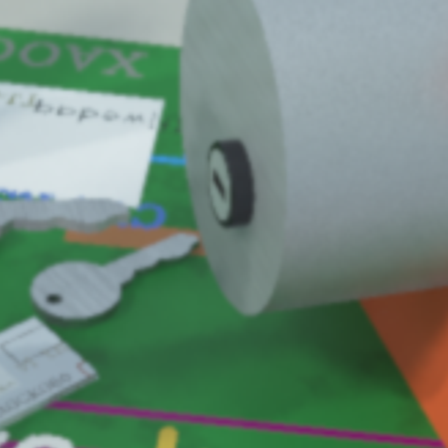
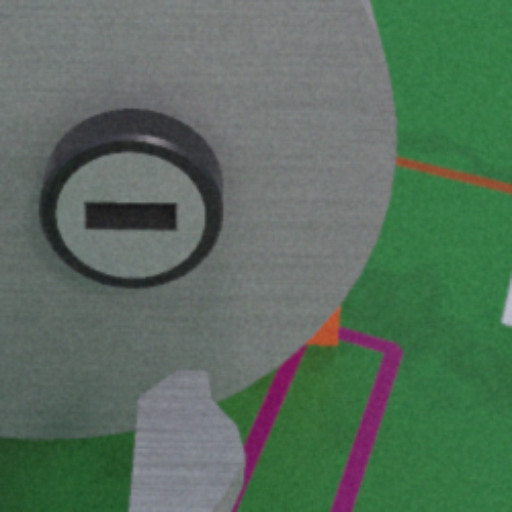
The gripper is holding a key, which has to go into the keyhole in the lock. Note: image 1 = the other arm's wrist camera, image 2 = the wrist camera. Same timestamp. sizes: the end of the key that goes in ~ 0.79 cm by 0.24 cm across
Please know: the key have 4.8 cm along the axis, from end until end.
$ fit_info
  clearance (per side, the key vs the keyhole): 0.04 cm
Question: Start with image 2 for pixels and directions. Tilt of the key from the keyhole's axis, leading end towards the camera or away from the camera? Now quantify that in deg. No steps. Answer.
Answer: 6° away

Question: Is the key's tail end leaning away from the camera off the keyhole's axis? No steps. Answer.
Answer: No

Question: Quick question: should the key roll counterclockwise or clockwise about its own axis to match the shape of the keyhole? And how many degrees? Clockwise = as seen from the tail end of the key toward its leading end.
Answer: 0°

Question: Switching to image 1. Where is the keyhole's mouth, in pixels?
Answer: (219, 184)

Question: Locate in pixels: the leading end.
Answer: (127, 214)

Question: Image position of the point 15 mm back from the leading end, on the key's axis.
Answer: (47, 217)

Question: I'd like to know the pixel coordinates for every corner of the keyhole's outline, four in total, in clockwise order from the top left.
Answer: (213, 166), (226, 190), (225, 204), (212, 179)

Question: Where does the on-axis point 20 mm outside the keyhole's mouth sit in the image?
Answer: (118, 196)

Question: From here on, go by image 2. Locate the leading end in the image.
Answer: (192, 384)

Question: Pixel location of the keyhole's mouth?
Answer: (130, 216)

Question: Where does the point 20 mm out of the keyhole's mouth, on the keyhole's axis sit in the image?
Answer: (114, 385)

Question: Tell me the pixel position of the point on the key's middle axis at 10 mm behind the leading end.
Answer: (189, 486)

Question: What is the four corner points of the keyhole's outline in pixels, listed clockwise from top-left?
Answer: (84, 201), (176, 202), (176, 230), (85, 229)

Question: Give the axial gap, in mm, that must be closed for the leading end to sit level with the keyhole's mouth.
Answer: 19.6 mm

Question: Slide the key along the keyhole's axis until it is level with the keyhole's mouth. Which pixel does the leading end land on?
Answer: (195, 218)

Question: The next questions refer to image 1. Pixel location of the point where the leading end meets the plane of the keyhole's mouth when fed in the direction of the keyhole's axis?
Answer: (228, 202)

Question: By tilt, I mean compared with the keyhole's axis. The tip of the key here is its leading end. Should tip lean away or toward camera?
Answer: toward
